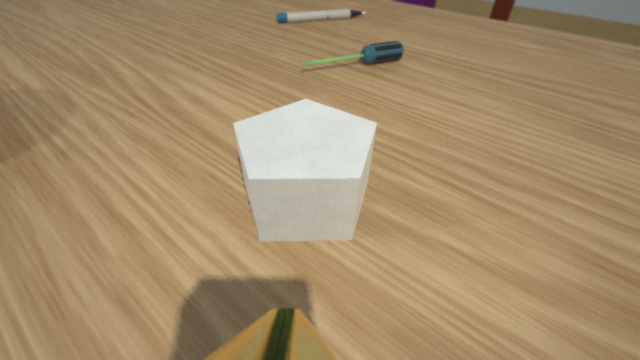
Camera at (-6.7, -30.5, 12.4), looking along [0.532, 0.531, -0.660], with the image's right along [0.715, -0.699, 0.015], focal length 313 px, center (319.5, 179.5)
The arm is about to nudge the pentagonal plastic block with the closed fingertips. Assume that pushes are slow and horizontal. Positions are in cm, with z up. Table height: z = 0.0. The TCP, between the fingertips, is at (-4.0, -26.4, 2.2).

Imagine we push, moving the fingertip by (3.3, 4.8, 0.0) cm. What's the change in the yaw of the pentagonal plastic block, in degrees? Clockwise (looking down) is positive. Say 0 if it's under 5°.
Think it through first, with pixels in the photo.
The push goes from (286, 313) to (273, 193).
In the photo, it goes mostly up.
The center of mass is at (306, 168).
The push's line passes left of the center of mass.
Pushing up, left of the center of mass, turns it clockwise.
Answer: 9

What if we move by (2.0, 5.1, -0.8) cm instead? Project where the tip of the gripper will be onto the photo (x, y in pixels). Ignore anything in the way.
(250, 215)

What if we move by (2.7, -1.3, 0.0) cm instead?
(367, 287)
